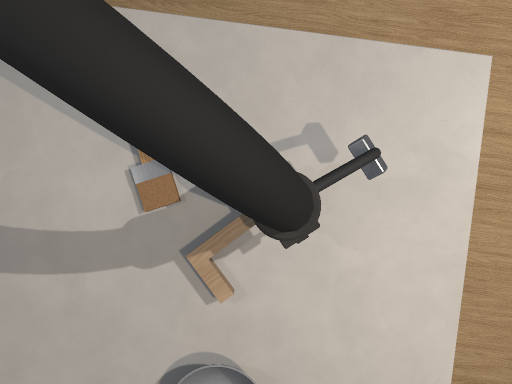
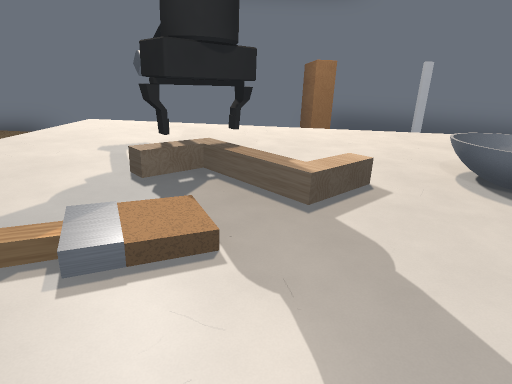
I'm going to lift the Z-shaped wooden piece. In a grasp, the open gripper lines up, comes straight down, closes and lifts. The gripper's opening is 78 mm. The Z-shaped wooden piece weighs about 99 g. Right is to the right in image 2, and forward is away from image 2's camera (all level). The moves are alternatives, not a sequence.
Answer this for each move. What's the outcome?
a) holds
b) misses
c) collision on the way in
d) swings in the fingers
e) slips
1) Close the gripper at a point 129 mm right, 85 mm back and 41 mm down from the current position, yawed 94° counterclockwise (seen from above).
c
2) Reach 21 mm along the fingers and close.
c
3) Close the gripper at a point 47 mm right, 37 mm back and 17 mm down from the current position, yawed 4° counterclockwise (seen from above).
a
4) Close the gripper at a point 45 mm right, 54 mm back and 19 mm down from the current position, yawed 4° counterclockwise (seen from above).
a
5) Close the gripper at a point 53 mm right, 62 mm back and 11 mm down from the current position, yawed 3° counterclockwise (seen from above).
a
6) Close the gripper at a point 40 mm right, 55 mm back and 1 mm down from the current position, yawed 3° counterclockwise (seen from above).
b
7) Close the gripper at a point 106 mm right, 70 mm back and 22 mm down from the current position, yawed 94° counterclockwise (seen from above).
a
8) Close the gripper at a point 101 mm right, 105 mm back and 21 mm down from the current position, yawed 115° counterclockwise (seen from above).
c
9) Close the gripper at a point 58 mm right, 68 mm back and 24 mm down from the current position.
a
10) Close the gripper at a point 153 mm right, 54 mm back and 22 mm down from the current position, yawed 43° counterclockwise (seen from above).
e
